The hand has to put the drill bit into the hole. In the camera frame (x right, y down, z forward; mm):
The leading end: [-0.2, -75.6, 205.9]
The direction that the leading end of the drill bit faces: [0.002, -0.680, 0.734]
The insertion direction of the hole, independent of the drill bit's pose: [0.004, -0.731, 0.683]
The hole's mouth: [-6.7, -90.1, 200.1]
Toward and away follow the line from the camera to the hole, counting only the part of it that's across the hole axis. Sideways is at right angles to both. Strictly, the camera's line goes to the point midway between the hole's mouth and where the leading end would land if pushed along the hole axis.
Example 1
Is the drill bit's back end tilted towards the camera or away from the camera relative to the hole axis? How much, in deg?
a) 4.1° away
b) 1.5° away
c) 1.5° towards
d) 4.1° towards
d
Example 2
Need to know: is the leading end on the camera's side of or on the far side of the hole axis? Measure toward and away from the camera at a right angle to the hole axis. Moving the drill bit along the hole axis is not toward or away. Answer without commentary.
Far side
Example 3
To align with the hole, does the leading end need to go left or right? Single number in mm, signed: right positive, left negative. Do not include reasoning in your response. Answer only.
-7.2
